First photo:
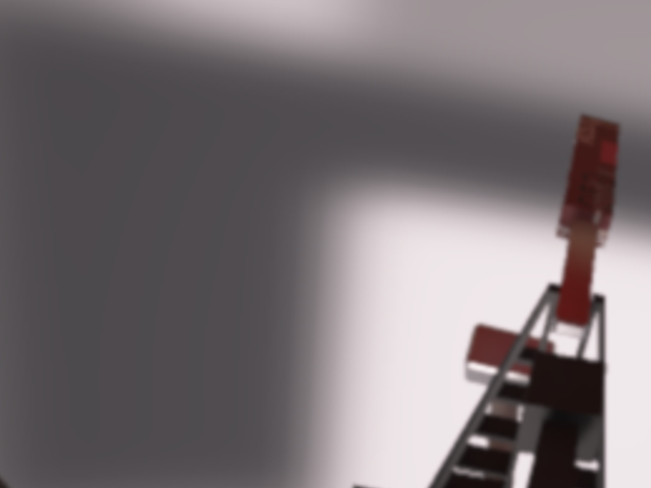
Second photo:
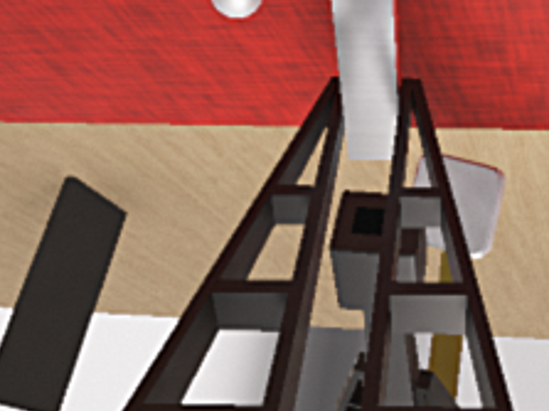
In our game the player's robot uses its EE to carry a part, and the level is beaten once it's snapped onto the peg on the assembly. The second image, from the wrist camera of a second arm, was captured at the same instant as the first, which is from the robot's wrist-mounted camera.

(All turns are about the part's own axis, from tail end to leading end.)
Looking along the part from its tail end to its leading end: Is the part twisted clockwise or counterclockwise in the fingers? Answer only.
clockwise
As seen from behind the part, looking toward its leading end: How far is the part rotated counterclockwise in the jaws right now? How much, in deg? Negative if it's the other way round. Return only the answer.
-9
